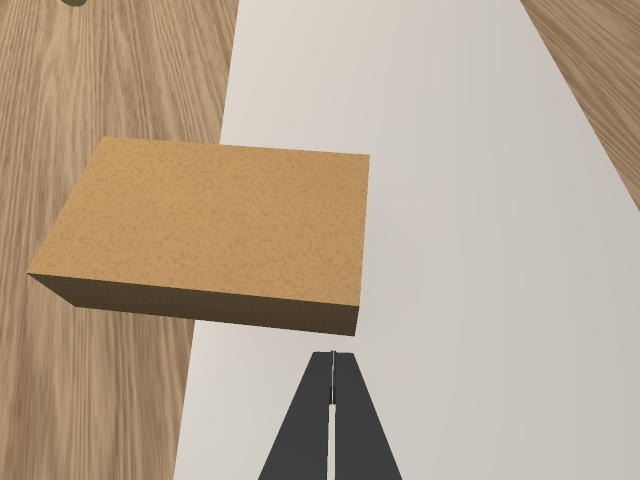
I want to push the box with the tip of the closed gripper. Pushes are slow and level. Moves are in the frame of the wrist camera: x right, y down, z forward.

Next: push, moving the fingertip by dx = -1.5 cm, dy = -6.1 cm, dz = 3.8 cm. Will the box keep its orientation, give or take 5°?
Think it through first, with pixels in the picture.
The push goes from (333, 358) to (295, 192).
In the picture, it goes mostly up.
The center of mass is at (222, 231).
The push's line passes right of the center of mass.
Pushing up, right of the center of mass, turns it counterclockwise.
Answer: No
